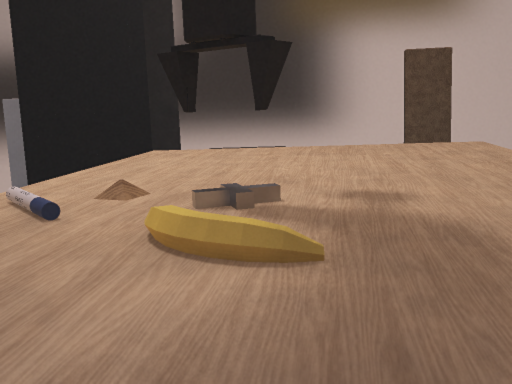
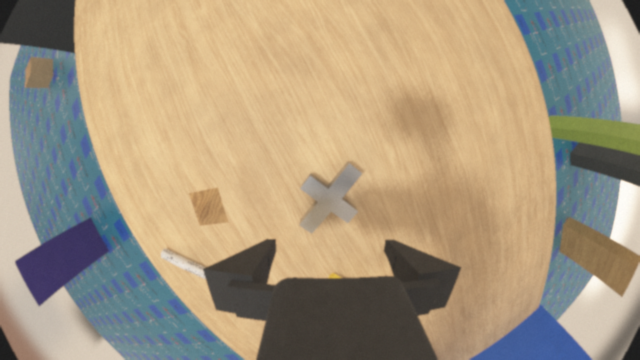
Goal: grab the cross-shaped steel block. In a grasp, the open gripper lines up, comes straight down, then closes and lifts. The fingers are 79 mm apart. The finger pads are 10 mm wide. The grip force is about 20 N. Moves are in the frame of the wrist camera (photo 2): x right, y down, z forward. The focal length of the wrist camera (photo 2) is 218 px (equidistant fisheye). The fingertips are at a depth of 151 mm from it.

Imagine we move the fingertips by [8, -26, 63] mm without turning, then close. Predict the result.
The fingers miss it, and close on air.

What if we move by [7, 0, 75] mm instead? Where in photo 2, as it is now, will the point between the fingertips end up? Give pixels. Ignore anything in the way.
[334, 225]

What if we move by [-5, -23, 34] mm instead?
[323, 209]

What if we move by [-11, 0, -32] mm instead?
[314, 262]

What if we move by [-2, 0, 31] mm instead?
[327, 236]

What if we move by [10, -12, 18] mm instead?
[343, 224]

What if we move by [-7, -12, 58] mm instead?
[321, 216]

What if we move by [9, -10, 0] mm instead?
[343, 232]
